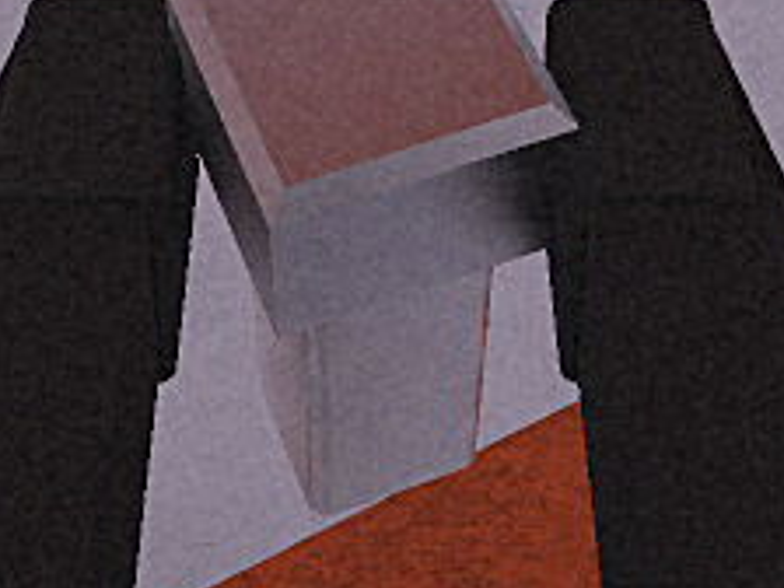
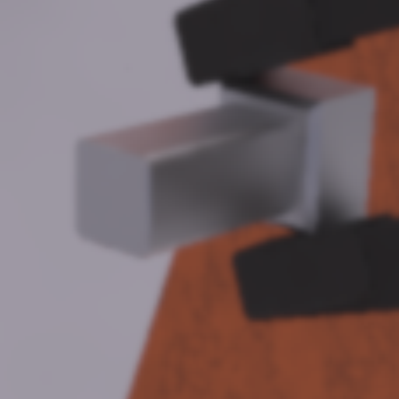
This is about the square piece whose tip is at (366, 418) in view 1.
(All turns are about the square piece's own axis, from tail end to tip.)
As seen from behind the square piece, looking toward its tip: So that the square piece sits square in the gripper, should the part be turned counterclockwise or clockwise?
clockwise

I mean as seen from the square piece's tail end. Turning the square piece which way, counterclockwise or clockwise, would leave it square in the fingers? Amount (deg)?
clockwise, 21.5°

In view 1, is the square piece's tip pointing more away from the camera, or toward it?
away

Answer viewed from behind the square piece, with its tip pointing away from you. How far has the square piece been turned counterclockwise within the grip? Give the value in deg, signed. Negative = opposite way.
21.5
